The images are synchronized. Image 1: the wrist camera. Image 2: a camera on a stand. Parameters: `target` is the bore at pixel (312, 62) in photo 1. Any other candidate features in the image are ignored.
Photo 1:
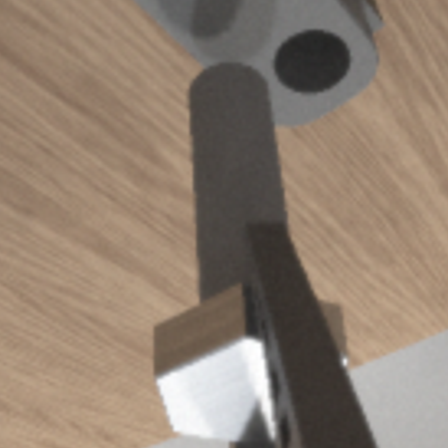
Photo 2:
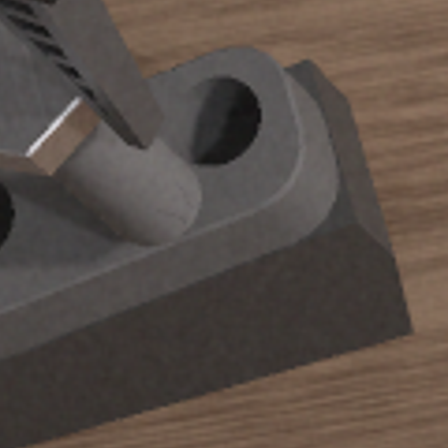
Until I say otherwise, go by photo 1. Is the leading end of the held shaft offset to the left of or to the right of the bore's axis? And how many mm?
Left, 18.2 mm
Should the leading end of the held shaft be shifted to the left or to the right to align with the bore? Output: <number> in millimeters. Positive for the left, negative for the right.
-18.2
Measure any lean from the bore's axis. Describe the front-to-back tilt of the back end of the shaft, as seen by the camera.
Leaning away from the camera
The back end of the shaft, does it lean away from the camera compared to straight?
Yes
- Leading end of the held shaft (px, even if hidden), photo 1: (227,87)
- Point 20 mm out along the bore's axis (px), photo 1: (327,123)
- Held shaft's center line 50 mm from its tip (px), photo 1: (247,285)
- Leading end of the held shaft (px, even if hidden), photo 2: (158,204)
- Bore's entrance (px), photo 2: (215,121)
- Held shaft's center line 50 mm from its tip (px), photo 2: (52,107)
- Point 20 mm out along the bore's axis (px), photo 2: (172,80)
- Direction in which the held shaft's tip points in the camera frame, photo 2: [0.19, 0.34, 0.92]
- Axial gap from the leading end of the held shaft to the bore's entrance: 7.8 mm
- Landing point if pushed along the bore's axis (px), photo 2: (175,219)
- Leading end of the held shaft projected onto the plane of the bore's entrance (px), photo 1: (224,64)
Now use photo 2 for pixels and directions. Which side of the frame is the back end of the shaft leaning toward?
Right
